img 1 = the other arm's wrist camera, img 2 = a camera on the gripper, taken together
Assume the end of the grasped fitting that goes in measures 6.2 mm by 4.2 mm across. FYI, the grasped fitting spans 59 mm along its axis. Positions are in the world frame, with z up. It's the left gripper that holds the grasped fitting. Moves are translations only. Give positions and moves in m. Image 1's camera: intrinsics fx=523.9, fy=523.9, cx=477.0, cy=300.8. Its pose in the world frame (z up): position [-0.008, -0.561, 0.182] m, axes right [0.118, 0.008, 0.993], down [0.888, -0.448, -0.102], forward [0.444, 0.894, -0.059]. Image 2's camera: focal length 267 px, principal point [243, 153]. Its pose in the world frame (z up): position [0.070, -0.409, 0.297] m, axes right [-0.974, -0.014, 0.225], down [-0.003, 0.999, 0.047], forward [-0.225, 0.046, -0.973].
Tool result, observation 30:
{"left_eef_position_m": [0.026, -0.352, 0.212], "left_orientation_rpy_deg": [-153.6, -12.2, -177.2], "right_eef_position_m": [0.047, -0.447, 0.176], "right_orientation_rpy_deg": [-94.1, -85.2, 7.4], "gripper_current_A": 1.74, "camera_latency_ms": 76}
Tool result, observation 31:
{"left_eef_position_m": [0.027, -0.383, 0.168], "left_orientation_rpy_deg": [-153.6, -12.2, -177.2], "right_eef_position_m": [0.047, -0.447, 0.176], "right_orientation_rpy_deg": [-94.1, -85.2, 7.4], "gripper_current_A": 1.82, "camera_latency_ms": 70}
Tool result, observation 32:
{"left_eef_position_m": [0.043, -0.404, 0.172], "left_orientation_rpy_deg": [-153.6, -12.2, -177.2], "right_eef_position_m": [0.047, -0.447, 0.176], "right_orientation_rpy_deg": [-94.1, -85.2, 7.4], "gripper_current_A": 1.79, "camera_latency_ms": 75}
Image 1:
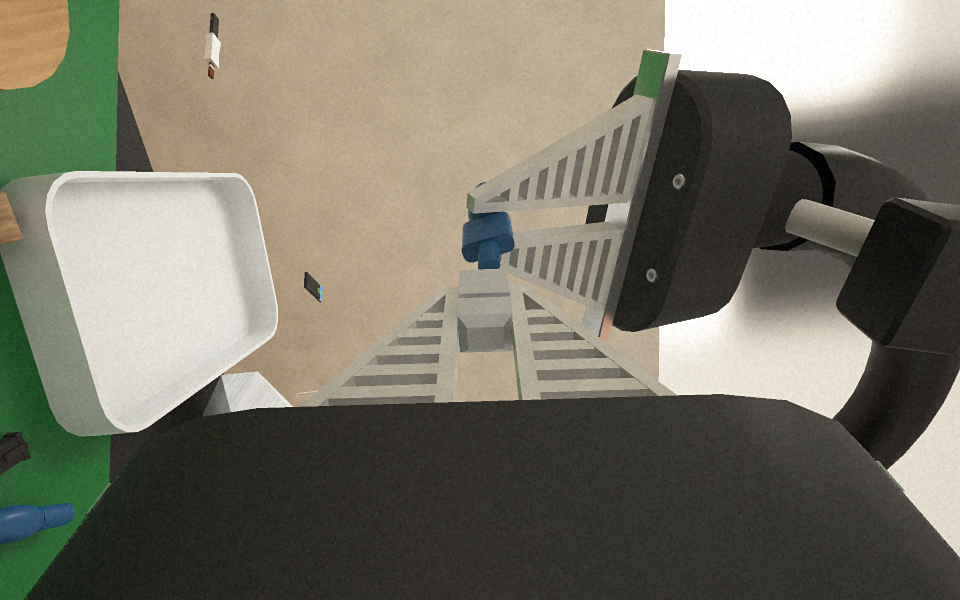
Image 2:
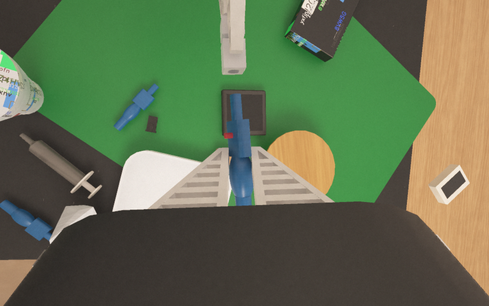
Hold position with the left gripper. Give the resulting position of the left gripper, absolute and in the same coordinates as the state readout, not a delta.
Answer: [0.043, -0.404, 0.172]
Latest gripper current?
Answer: 1.79 A
